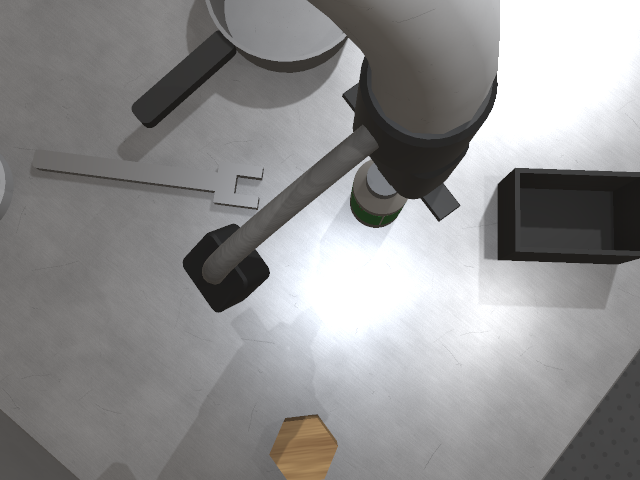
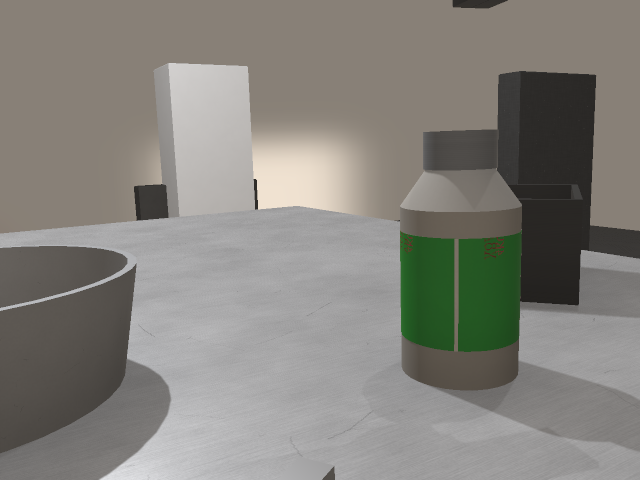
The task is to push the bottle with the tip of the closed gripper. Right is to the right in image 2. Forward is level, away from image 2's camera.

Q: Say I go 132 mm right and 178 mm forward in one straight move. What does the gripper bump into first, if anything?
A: Nothing
